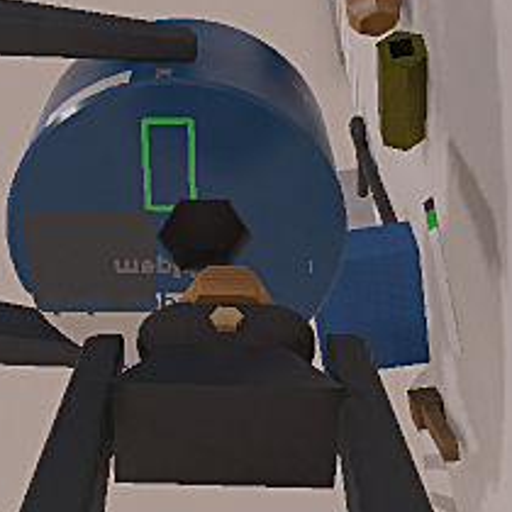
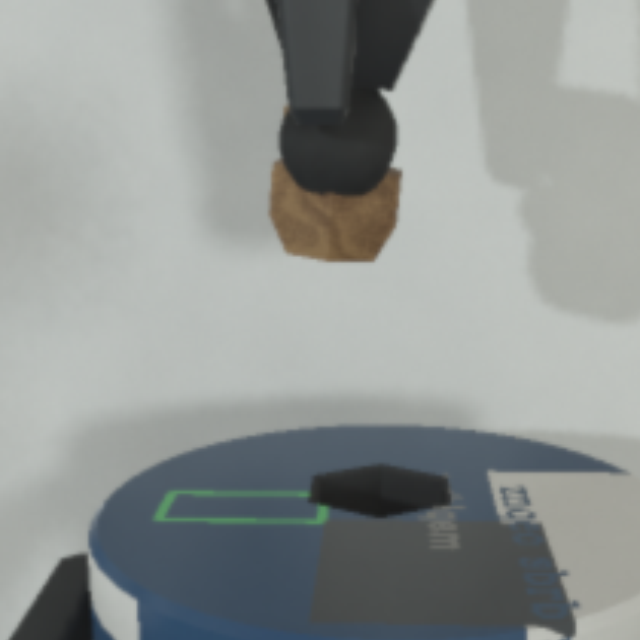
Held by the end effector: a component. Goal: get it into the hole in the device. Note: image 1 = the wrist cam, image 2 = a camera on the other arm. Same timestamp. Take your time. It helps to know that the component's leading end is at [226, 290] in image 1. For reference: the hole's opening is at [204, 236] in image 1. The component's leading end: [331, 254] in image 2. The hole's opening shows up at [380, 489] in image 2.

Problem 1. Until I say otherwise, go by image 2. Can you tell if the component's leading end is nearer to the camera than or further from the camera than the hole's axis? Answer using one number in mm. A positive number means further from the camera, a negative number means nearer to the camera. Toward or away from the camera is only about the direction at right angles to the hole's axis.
4.7
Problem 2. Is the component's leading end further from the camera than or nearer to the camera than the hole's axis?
further
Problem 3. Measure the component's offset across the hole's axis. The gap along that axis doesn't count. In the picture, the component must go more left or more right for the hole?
More right
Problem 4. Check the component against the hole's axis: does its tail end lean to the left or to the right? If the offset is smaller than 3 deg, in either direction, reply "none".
right
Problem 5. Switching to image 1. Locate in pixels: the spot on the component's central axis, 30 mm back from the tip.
[225, 414]
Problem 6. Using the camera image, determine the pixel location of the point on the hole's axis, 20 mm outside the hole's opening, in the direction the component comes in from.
[202, 289]
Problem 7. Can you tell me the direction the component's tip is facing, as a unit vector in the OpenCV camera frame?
[0.04, -0.54, 0.84]
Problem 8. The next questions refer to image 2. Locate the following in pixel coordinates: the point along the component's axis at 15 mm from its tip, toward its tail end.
[342, 134]
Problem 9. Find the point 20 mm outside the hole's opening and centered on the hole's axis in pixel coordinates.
[381, 337]
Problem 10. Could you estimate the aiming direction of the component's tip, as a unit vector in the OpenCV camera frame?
[-0.09, 0.96, 0.25]
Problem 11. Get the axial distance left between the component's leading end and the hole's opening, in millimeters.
29.8 mm
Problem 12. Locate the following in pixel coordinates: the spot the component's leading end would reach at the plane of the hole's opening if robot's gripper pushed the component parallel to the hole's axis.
[332, 477]
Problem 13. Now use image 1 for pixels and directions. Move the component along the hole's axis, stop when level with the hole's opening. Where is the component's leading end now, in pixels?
[225, 209]
